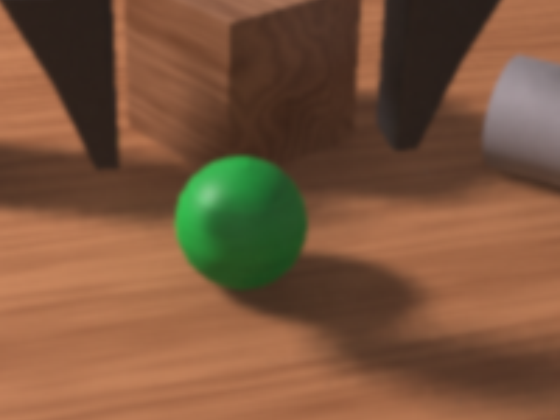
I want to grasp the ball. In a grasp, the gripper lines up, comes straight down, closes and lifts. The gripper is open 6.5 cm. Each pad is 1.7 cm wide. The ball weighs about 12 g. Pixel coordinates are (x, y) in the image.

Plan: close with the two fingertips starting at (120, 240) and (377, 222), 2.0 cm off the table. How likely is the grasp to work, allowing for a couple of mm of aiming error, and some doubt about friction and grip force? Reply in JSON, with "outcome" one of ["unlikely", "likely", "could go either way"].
{"outcome": "likely"}
